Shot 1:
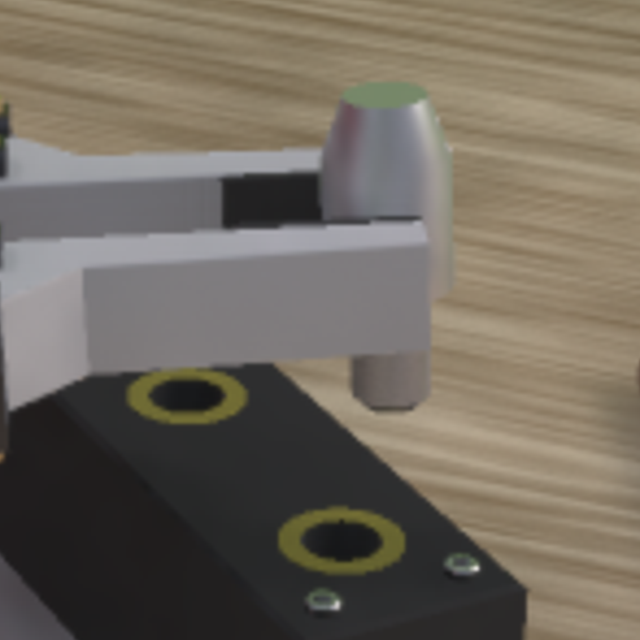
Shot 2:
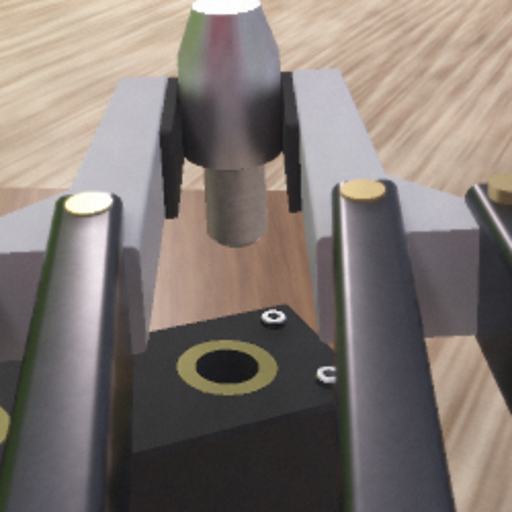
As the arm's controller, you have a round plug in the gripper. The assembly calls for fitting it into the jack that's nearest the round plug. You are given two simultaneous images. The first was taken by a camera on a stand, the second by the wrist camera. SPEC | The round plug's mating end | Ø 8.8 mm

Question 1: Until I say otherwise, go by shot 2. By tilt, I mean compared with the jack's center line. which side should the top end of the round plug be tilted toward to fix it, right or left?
right
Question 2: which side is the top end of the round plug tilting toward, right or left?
left
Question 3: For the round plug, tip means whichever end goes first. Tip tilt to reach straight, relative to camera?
3.0° toward the camera.
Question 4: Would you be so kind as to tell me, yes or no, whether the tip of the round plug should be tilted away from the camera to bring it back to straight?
No
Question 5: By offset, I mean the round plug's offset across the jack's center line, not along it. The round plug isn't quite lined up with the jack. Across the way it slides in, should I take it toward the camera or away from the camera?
toward
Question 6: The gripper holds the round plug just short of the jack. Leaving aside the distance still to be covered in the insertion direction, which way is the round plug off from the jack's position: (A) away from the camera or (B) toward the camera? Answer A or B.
A
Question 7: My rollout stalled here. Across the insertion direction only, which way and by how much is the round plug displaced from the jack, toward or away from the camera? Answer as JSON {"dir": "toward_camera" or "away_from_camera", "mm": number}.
{"dir": "away_from_camera", "mm": 5.0}
